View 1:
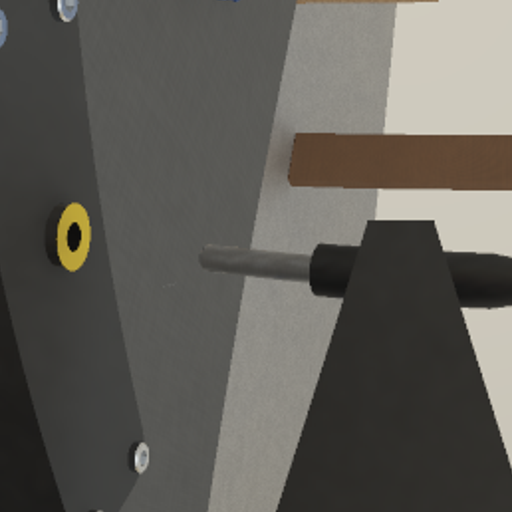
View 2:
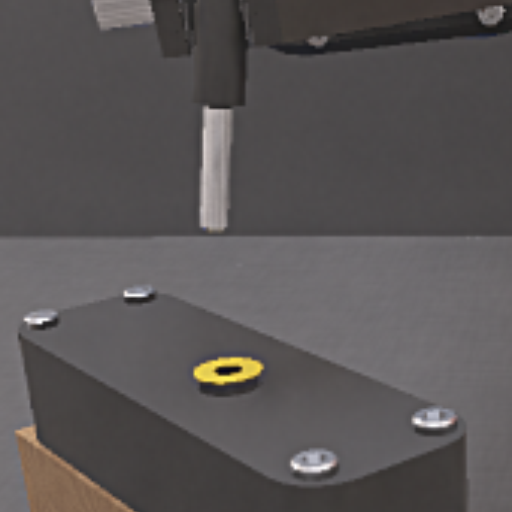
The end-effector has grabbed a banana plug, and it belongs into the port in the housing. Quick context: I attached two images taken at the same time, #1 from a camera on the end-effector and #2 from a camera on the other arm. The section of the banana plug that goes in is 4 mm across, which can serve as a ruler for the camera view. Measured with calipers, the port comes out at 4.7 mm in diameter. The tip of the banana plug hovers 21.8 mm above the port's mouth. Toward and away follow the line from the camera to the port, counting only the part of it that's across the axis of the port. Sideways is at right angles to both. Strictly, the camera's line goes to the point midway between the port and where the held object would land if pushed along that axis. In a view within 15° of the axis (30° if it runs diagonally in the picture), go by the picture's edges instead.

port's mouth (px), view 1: (73,237)
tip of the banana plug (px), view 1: (204,257)
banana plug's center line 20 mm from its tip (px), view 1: (333,271)
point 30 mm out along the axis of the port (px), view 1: (258,254)
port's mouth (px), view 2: (228,370)
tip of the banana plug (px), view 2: (213,229)
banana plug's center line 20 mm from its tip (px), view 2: (219,88)
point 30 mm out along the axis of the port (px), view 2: (207,175)
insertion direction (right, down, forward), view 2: [0.07, 0.90, 0.43]
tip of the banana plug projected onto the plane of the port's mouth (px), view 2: (227,367)
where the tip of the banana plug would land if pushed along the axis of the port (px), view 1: (73,243)
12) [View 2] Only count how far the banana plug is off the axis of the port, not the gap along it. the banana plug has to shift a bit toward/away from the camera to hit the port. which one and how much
toward, 1.1 mm
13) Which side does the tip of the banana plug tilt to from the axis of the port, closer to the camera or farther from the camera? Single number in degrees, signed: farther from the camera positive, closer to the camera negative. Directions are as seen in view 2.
-2.3
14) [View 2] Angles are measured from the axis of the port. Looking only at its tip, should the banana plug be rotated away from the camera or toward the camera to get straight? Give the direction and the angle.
Away from the camera, 2.3°
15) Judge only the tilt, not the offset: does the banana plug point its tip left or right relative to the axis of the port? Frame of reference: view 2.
left
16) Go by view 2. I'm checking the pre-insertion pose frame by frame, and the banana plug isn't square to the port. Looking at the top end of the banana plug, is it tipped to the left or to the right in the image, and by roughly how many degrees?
To the right, about 8.4°
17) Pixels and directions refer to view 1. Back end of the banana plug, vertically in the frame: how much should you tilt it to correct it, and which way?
2.0°, up
